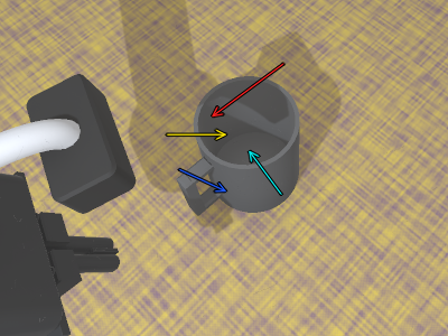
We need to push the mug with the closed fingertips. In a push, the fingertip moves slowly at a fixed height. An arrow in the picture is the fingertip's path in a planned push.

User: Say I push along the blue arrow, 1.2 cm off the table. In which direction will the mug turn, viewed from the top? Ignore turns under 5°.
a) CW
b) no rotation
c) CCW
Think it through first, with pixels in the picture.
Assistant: The push goes from (179, 169) to (225, 190).
In the picture, it goes mostly right.
The center of mass is at (246, 155). Projected to the push's height, it's at (248, 169).
The push's line passes below the center of mass.
Pushing right, below the center of mass, turns it counterclockwise.
Answer: c
